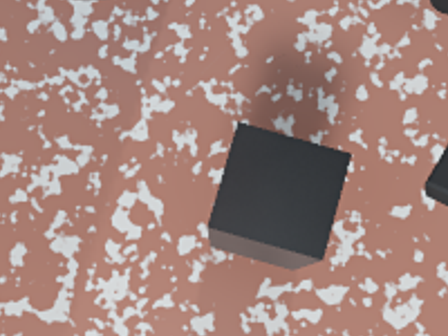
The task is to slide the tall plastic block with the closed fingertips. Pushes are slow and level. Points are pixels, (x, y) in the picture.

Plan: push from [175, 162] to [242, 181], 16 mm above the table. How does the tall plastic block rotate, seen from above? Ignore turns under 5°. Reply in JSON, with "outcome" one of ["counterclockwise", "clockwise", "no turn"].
{"outcome": "clockwise"}
